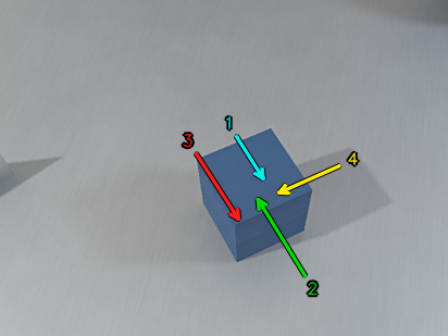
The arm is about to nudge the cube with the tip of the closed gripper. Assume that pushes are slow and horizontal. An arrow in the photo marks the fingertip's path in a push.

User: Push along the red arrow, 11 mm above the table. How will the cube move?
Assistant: It slides, and turns counterclockwise by about 40° (seen from above).
